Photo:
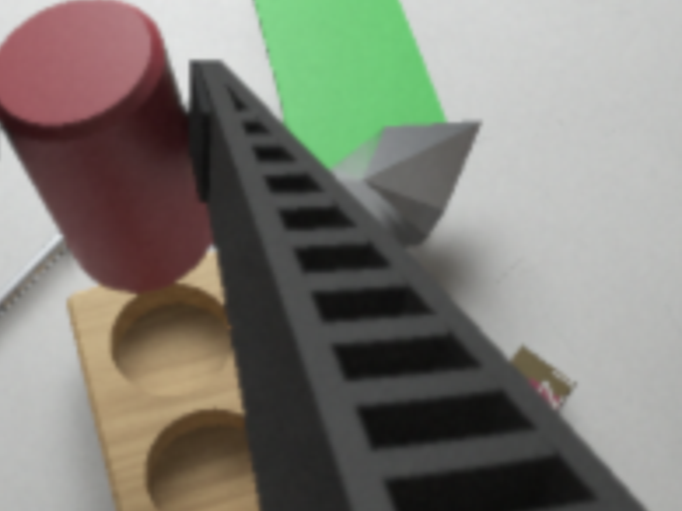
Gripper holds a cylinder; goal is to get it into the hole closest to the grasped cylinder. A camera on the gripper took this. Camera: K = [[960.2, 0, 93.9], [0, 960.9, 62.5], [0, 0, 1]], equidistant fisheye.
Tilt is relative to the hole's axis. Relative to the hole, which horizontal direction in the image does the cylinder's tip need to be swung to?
Left

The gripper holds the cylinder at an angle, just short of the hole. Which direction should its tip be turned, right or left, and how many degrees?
Left, 5 degrees
